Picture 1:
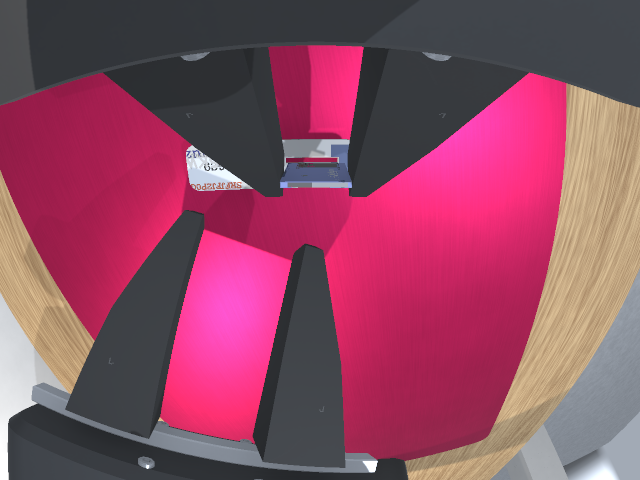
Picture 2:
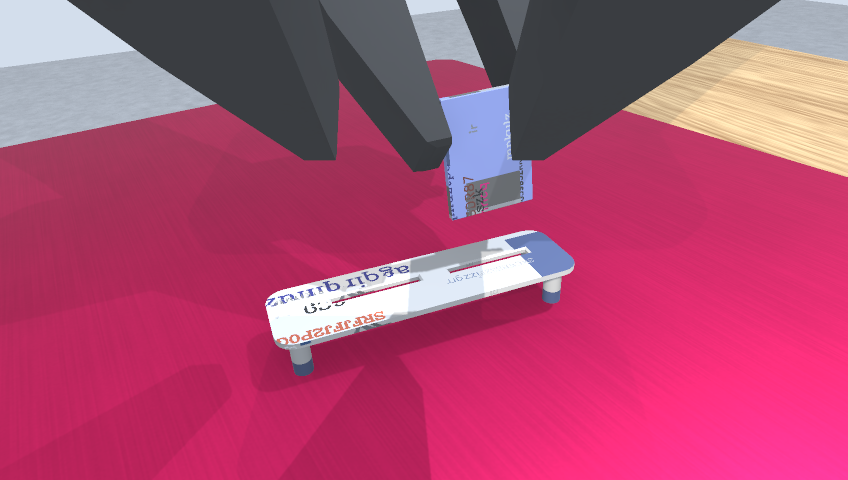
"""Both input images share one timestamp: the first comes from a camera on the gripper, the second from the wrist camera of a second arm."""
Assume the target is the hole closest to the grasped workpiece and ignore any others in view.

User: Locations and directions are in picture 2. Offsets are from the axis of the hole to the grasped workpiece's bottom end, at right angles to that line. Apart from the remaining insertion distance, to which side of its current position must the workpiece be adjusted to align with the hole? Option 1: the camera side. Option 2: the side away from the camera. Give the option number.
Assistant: 1

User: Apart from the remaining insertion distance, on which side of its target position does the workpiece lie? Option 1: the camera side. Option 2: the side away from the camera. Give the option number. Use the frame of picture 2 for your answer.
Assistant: 2

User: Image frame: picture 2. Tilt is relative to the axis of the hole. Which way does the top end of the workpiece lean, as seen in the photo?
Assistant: Left

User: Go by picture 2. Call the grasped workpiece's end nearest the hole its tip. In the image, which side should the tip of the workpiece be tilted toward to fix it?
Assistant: Left

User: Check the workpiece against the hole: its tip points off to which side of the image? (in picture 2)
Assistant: Right

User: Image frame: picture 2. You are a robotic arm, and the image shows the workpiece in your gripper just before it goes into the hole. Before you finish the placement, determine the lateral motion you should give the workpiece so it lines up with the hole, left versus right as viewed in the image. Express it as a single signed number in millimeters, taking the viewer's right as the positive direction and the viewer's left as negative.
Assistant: -1 mm

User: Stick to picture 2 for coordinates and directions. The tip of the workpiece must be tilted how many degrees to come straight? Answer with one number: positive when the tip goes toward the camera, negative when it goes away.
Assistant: -3°

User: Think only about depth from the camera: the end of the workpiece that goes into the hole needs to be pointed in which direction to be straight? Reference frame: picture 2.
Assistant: Away from the camera
